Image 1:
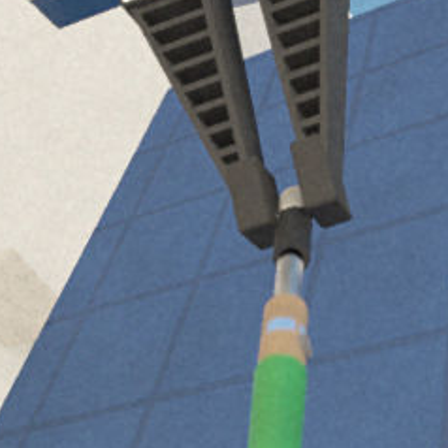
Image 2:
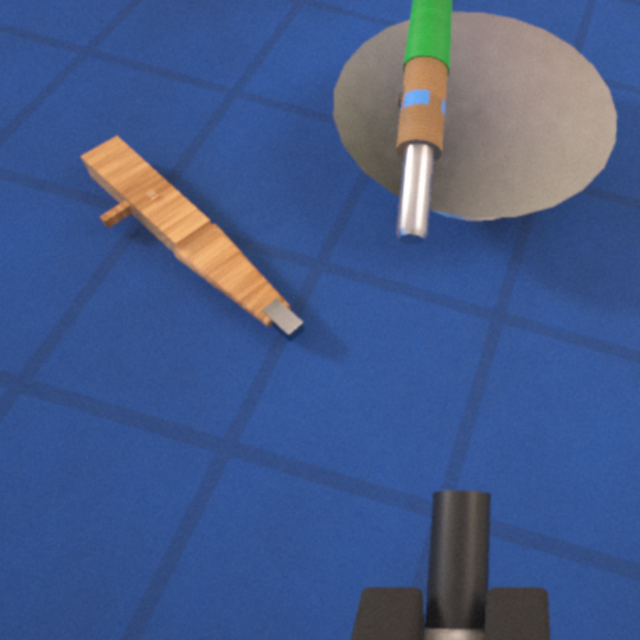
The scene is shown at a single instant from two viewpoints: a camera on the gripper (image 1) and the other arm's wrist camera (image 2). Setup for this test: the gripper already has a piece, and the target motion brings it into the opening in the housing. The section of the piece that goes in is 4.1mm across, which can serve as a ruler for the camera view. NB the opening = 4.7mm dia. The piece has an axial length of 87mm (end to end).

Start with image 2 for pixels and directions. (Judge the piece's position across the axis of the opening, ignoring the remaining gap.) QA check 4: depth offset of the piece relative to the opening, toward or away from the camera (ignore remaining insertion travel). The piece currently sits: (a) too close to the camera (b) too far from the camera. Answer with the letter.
a
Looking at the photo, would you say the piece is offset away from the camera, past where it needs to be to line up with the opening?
No
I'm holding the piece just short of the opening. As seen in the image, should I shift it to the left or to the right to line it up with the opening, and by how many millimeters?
To the right, 8.7 mm
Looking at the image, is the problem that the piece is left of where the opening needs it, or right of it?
It's left of it.
